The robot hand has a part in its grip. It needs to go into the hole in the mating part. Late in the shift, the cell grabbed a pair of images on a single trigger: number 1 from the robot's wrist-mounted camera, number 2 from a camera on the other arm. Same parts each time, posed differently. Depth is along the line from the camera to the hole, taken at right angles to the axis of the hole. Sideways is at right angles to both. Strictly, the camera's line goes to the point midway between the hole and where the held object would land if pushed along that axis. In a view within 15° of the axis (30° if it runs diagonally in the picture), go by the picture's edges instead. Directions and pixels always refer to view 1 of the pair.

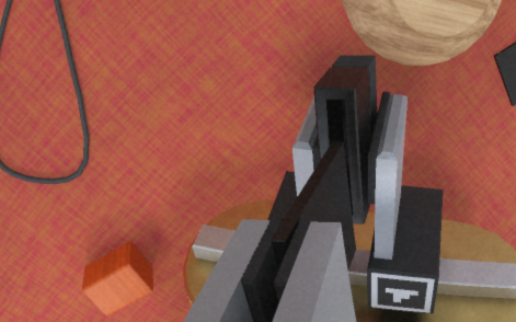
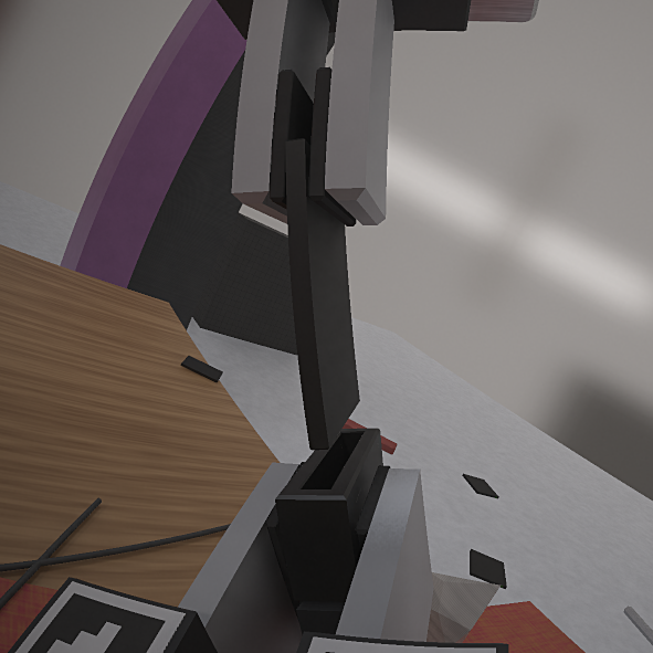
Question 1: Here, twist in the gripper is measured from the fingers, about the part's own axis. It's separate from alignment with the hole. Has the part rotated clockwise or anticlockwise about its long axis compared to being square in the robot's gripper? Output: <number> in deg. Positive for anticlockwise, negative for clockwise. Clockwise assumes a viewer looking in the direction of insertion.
0

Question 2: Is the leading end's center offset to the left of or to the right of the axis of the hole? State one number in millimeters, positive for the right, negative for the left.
+3.9

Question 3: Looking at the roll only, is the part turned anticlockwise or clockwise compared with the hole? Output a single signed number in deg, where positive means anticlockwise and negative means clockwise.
+2

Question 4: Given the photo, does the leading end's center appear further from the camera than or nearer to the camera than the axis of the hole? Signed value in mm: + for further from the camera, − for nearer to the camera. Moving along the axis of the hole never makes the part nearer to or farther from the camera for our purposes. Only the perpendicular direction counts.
+3.7
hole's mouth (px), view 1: [339, 160]
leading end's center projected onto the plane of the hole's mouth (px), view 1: [350, 183]
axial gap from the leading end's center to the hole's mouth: 5.9 mm

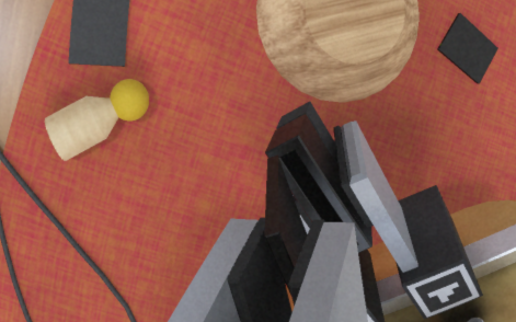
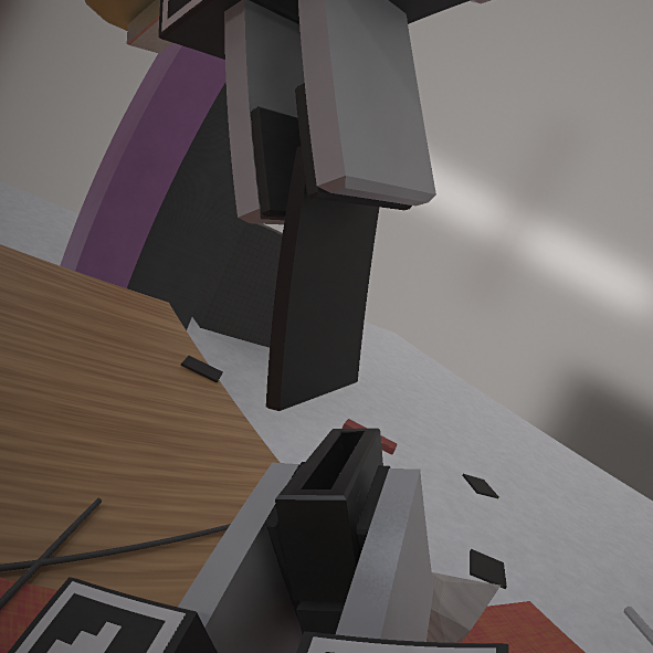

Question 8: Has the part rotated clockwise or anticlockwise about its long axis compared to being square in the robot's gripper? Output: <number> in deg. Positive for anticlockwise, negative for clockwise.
+12

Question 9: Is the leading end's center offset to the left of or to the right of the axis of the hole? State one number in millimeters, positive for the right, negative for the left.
-5.0

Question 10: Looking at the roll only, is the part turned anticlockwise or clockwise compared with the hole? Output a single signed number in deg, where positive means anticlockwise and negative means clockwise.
-14

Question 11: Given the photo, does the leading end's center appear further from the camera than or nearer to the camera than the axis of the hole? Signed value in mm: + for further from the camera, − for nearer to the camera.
-1.1
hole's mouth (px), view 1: [319, 203]
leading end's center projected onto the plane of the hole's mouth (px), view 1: [297, 193]
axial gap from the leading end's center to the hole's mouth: 7.9 mm

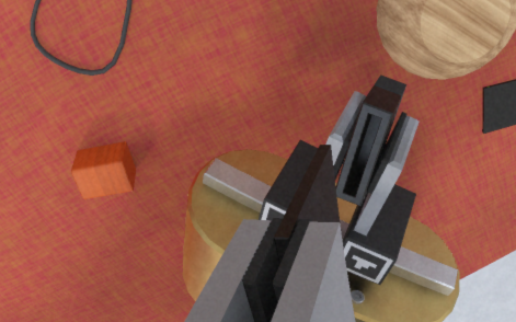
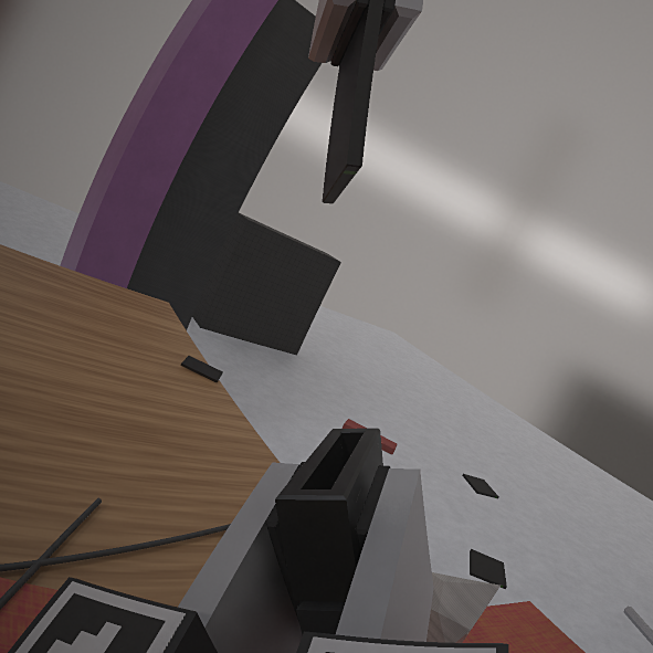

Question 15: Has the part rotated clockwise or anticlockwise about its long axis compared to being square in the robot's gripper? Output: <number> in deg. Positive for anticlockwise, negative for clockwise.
0

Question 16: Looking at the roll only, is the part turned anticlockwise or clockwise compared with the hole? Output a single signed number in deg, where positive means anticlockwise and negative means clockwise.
+21

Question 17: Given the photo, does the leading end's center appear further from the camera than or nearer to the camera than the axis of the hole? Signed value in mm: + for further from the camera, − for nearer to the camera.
-9.9
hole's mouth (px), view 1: [361, 157]
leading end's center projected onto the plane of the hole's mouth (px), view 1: [372, 125]
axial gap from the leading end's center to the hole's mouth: 37.9 mm
